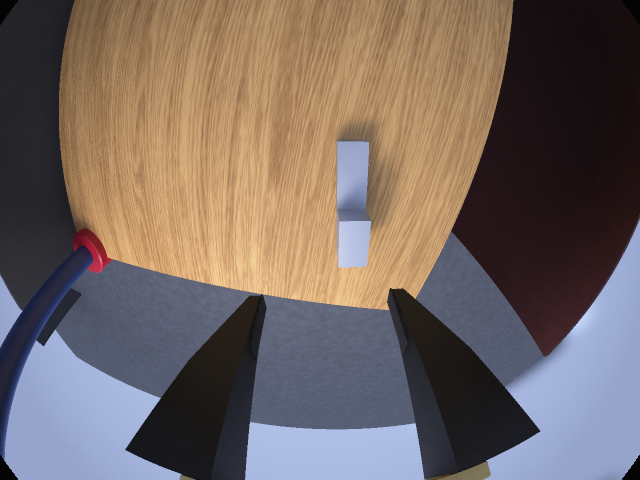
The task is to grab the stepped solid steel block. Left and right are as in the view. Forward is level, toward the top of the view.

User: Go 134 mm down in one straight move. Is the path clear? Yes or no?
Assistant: Yes
